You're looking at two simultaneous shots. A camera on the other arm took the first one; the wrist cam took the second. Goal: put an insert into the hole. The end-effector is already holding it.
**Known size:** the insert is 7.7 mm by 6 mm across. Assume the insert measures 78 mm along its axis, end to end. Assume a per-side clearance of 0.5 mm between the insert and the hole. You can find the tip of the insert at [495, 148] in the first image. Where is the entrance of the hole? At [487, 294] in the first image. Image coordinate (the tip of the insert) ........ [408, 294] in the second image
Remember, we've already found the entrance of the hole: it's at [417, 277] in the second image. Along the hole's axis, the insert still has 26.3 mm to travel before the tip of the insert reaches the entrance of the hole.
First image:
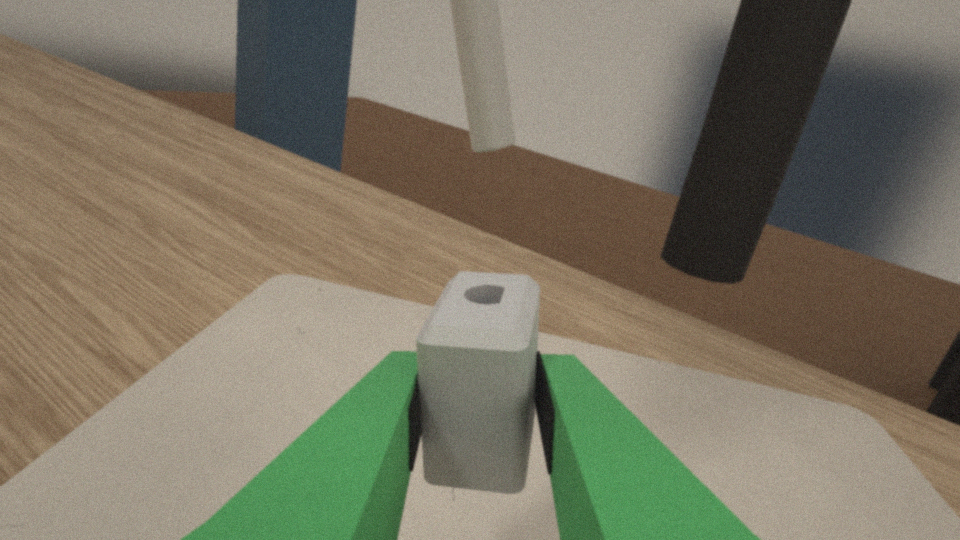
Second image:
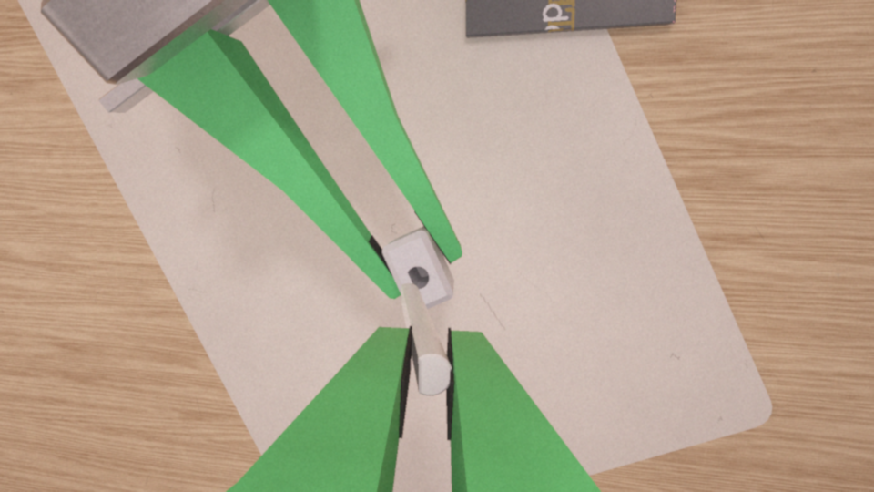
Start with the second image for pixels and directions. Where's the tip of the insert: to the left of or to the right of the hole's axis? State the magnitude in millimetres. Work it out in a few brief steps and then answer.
Tip at [408, 294], hole at [417, 277]
Gap along the axis ≈ 26.3 mm
Pushed straight in, it lands at [415, 280]
Its miss has a component of 2.2 px to the left
Scale that way ≈ 2.64 px/mm
Offset = 2.2 / 2.64 = 0.8 mm
Final answer: Left, 0.8 mm
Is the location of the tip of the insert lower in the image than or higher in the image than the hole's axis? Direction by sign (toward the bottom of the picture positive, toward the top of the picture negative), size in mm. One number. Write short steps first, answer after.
Tip at [408, 294], hole at [417, 277]
Gap along the axis ≈ 26.3 mm
Pushed straight in, it lands at [415, 280]
Its miss has a component of 2.8 px toward the bottom of the picture
Scale that way ≈ 2.62 px/mm
Offset = 2.8 / 2.62 = 1.1 mm
Final answer: +1.1
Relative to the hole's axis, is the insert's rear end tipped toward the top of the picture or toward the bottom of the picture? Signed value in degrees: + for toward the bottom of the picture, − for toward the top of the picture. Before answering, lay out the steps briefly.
Tip at [408, 294]
50 mm back along its center line: [419, 333]
If it were straight, that would be at [386, 337]
The difference has a component of 3.6 px toward the top of the picture
At about 4.24 px/mm, that's 3.6 / 4.24 = 0.8 mm
Its rear end leans asin(0.8 / 50) = 1° that way, so its tip points toward the bottom of the picture
Final answer: -1
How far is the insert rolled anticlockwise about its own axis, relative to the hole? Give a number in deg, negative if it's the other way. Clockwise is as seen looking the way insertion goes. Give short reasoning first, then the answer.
Across its tip, its midline runs from [399, 294] to [417, 294]
Matched to the hole, that would run from [399, 298] to [416, 290]
So it's rolled about 24° clockwise
Final answer: -24
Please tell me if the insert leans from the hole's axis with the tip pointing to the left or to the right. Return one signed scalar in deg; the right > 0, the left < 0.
-9
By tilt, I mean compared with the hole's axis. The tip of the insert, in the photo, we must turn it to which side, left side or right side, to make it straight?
right
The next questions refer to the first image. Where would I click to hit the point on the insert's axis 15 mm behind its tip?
[482, 52]
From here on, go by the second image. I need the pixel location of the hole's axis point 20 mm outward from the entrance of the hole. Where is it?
[412, 287]
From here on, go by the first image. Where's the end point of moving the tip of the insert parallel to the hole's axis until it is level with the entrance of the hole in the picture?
[494, 293]
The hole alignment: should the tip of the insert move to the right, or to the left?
Left
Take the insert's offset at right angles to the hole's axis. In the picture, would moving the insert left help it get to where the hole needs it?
Yes
